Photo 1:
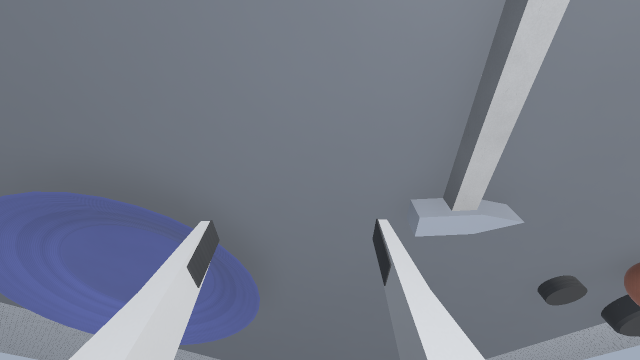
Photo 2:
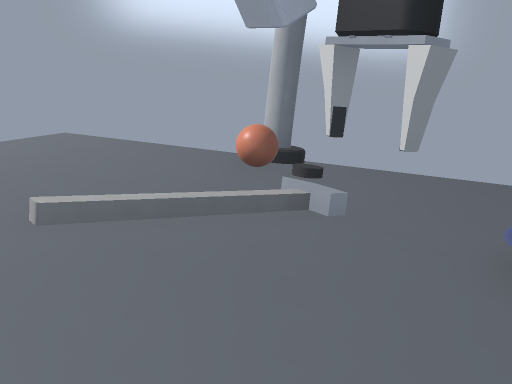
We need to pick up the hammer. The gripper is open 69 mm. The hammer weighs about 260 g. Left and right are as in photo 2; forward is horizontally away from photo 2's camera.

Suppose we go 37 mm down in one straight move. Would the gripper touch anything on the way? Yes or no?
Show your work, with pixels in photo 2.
Path of the gripper's tip: (368, 143) to (361, 195)
Height above the table: 75 mm to 39 mm
Nothing is in the way.
Answer: No
